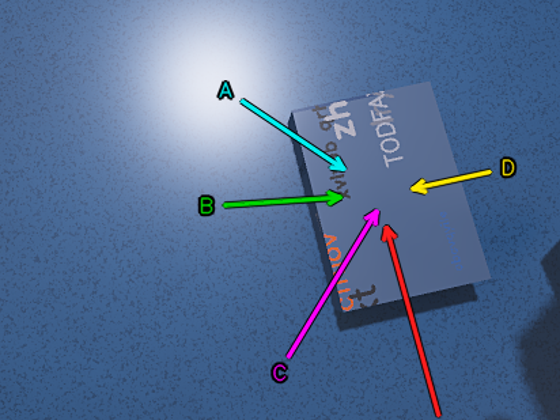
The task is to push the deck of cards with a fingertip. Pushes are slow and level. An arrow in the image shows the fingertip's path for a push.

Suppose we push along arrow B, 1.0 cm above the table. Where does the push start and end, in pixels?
From (225, 205) to (340, 197)

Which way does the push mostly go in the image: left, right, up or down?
right

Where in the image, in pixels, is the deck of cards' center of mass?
(381, 195)

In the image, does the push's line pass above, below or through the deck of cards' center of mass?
Through it

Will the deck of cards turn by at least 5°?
No.
